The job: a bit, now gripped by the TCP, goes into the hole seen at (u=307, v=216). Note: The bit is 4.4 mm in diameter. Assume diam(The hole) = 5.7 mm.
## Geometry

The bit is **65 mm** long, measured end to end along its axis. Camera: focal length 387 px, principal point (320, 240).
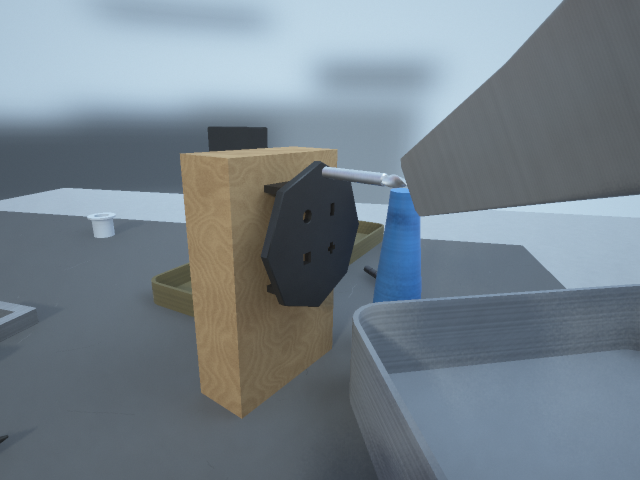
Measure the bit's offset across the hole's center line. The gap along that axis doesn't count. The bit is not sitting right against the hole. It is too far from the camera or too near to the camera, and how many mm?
Too near to the camera, by 3.9 mm.
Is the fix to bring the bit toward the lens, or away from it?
Away from the lens, 3.9 mm.
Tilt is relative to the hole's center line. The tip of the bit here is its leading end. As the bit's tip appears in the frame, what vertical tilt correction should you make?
Tip tilted down
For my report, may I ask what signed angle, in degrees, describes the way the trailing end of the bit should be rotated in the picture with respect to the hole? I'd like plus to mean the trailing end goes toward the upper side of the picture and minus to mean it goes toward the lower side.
+2°
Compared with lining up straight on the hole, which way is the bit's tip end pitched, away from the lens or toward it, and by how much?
Away from the lens, 10°
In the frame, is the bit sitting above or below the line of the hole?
Above
